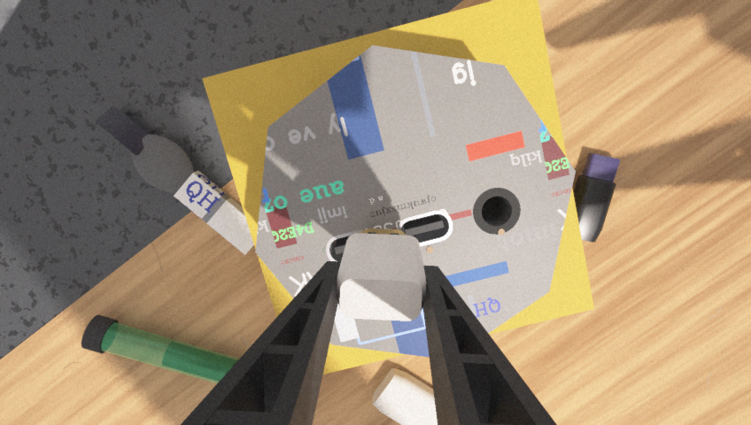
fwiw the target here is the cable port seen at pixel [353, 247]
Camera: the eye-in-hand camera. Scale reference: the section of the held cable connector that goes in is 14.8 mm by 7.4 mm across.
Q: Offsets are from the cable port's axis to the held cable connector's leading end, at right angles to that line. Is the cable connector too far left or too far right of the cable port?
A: right
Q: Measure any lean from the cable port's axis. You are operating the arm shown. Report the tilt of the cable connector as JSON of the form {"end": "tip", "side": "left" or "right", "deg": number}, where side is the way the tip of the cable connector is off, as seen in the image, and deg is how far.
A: {"end": "tip", "side": "right", "deg": 2.2}
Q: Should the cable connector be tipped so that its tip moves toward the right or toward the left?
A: Its tip should move toward the left.
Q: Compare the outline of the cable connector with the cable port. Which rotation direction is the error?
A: Clockwise
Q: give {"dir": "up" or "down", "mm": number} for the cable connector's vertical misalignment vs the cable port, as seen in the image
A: {"dir": "up", "mm": 3}
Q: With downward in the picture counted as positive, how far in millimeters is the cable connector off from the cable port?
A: -3 mm
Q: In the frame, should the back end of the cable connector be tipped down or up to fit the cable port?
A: up
